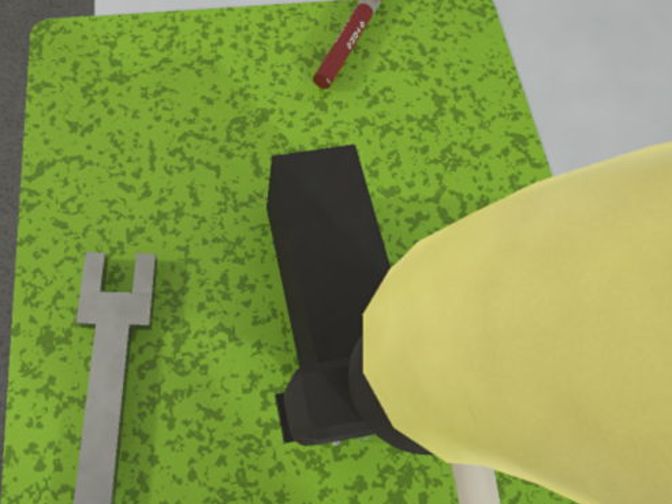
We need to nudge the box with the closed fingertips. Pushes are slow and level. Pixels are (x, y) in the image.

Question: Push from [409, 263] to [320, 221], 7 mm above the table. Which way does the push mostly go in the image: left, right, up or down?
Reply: left

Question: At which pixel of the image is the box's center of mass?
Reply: [330, 272]

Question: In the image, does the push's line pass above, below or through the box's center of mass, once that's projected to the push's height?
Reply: Above it

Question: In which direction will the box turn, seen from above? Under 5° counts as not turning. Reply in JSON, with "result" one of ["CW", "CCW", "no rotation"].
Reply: {"result": "CCW"}
